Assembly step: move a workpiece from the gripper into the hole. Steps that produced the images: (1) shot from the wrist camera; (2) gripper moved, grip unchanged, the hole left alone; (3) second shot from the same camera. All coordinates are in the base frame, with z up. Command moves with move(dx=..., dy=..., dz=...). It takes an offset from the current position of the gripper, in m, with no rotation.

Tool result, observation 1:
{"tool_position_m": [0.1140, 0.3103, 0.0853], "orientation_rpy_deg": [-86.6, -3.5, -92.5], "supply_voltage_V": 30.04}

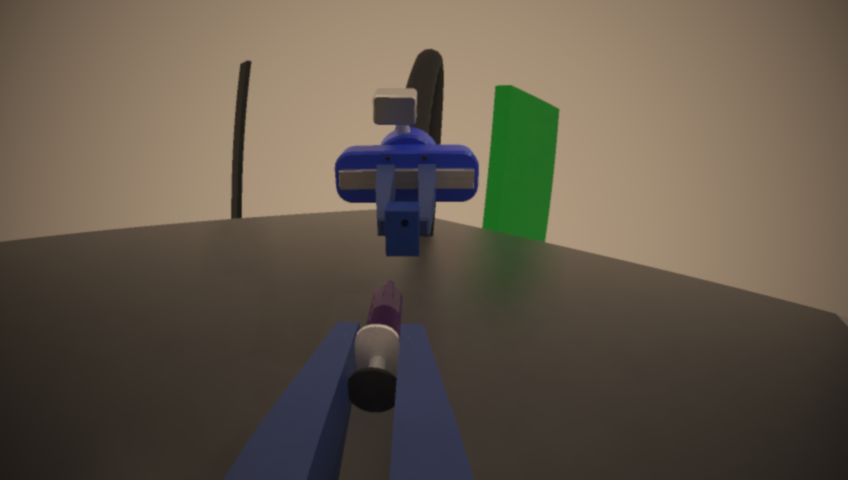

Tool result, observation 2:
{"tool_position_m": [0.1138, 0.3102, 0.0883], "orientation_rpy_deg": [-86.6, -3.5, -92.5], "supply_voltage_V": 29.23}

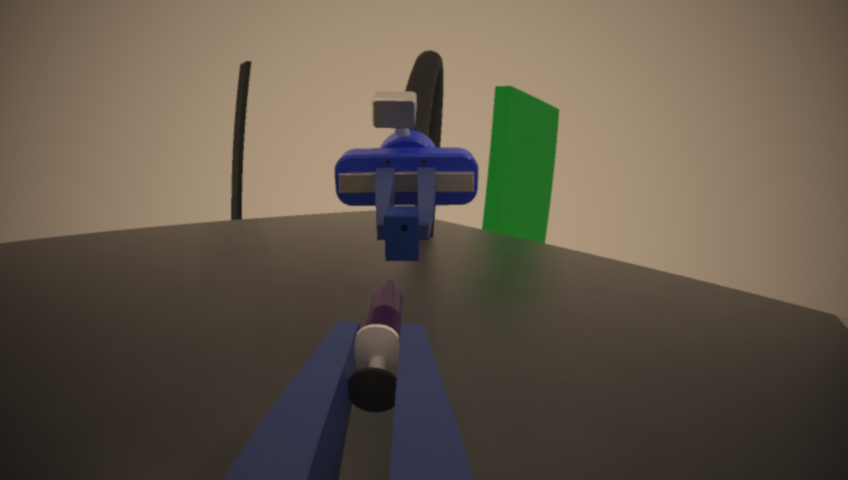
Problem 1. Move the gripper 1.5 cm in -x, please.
move(dx=-0.0150, dy=0.0000, dz=0.0000)
